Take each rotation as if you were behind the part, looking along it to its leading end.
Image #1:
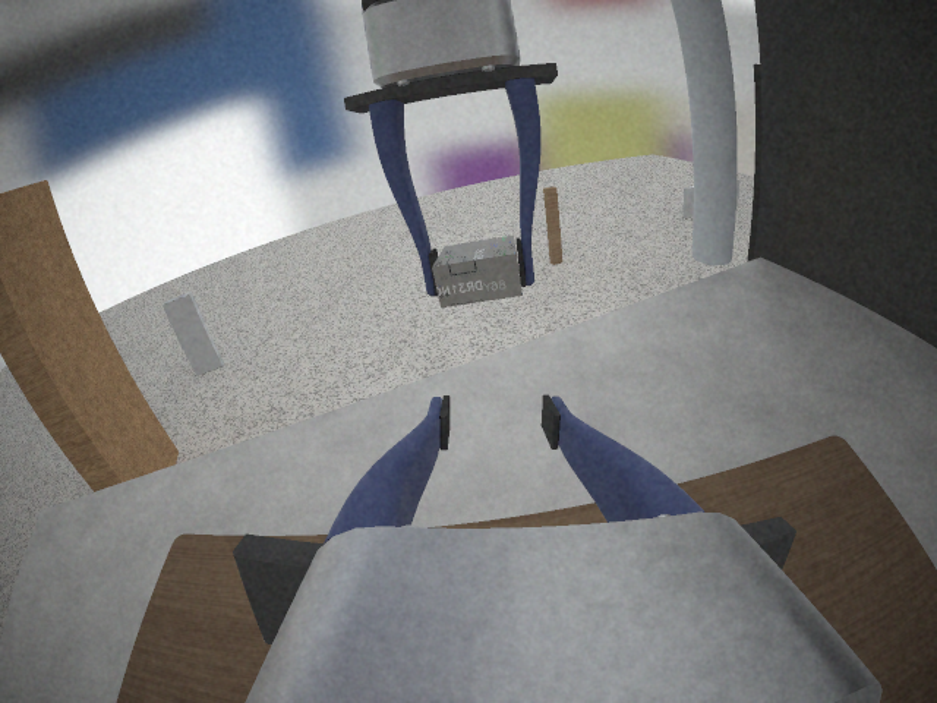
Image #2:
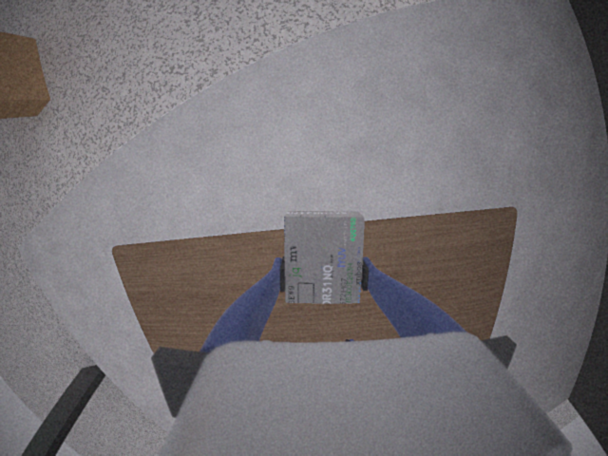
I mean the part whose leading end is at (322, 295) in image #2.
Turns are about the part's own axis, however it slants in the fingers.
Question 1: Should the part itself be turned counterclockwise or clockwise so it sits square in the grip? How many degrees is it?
2.2° counterclockwise
